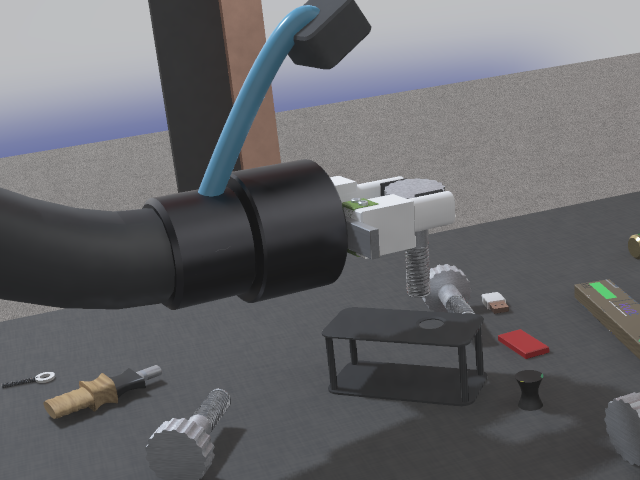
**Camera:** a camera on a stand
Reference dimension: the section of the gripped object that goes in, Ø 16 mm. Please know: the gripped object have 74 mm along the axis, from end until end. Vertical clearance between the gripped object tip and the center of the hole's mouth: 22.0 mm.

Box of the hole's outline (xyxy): [418, 317, 443, 327]
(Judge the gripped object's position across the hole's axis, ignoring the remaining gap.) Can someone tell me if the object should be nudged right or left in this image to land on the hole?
It should be nudged right.
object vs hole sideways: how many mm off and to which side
7 mm, left
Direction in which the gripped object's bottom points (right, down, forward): [0.07, 0.92, 0.38]
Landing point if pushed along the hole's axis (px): (421, 323)
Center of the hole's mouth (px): (431, 322)
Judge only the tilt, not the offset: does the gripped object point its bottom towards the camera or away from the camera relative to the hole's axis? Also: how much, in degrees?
4° away
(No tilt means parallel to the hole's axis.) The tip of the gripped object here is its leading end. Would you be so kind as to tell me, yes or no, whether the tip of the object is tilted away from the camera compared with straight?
Yes
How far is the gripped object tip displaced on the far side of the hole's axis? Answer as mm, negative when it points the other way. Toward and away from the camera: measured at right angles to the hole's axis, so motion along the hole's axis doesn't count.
-1
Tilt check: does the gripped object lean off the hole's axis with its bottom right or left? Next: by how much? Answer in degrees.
2° left
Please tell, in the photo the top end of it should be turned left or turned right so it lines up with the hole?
left
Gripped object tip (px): (418, 293)
